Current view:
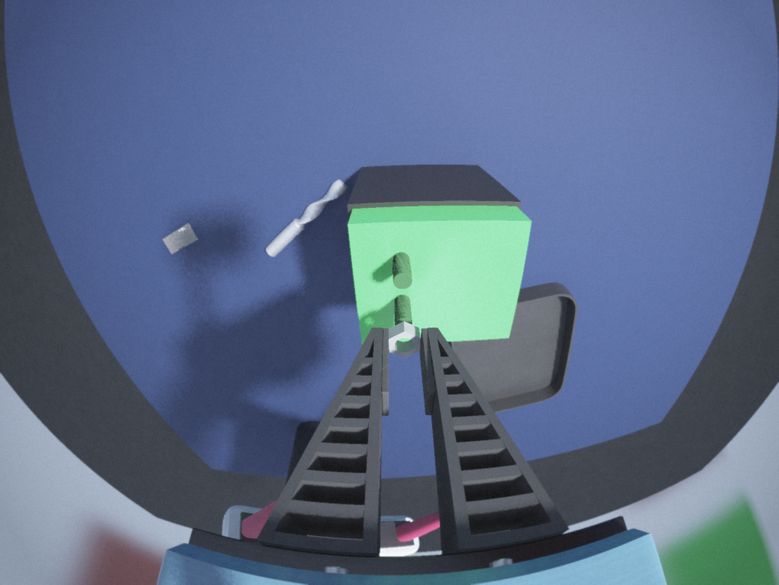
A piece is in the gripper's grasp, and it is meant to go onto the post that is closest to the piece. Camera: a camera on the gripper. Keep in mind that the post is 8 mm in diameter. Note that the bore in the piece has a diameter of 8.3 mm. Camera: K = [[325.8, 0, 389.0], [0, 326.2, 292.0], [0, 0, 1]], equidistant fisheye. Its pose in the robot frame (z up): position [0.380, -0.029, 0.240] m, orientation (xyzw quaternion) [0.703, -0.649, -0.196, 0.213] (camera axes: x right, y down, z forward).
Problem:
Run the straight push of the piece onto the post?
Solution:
Yes. It's lined up and straight, so guide it straight on.
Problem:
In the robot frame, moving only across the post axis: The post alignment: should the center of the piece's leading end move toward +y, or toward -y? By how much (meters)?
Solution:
0.000 m
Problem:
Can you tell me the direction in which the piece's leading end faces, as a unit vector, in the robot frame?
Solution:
[0.00, 0.00, -1.00]
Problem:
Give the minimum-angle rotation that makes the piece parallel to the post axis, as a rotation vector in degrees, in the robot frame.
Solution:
[0, 0, 0]
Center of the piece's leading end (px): (404, 334)
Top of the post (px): (403, 325)
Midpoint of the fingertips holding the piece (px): (404, 340)
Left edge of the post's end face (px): (394, 325)
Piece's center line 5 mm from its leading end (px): (404, 342)
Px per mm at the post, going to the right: 2.3
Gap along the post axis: 0.006 m
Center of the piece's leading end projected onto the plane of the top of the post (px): (403, 325)
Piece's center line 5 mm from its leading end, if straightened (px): (404, 342)
